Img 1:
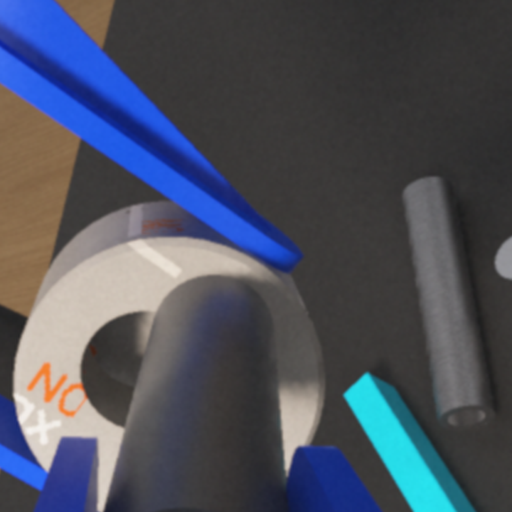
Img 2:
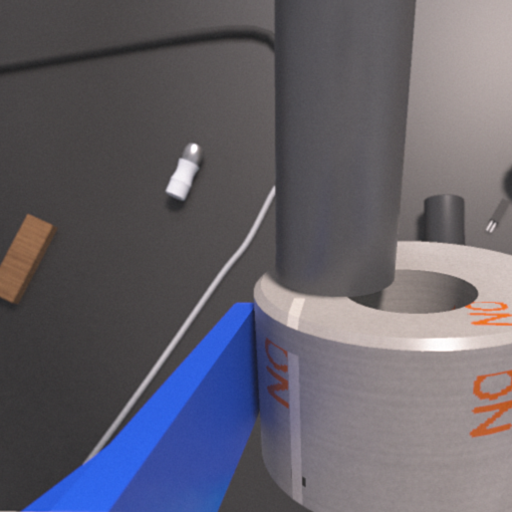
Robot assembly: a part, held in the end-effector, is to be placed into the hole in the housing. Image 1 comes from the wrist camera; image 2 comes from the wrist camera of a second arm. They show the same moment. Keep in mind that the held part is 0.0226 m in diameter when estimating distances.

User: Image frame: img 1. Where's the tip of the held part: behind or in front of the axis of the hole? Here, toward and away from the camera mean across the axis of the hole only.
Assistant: in front

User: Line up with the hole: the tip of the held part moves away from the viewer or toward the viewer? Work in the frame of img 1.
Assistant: away

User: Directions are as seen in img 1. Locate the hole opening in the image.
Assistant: (143, 372)

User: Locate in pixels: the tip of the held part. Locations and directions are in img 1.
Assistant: (212, 333)

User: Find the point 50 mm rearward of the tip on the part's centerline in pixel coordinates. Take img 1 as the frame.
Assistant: (202, 441)

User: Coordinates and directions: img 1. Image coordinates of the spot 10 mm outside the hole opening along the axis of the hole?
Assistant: (143, 391)

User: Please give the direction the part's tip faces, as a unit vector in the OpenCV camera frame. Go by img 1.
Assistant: [0.14, -0.38, 0.92]

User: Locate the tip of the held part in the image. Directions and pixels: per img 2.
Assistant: (335, 273)

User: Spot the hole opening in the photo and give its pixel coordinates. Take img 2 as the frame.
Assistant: (410, 289)

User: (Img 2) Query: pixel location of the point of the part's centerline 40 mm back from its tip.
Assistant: (343, 47)

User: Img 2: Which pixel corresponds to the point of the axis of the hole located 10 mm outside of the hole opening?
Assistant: (412, 235)

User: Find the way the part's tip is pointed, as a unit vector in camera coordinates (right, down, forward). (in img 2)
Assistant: [-0.05, 0.92, 0.40]

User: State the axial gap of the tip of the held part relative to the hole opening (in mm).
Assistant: 1.0 mm

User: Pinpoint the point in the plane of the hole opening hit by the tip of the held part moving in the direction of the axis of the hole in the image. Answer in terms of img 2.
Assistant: (335, 278)

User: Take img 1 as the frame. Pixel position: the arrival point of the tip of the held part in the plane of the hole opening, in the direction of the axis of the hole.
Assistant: (212, 332)

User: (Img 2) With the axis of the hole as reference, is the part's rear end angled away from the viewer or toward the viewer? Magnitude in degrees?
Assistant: toward, 4 degrees

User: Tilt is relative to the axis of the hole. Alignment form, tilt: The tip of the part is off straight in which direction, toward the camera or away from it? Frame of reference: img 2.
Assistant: The tip is off straight by 4° away from the camera.
